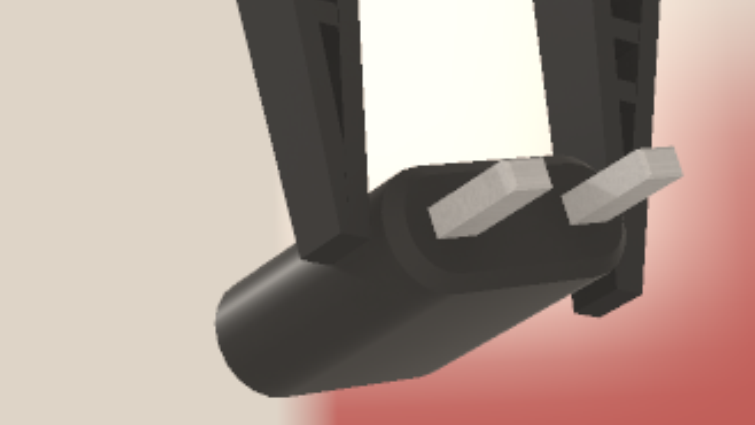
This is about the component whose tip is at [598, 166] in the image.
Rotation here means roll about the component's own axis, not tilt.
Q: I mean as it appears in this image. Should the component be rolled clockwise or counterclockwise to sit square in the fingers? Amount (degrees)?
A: 15° clockwise
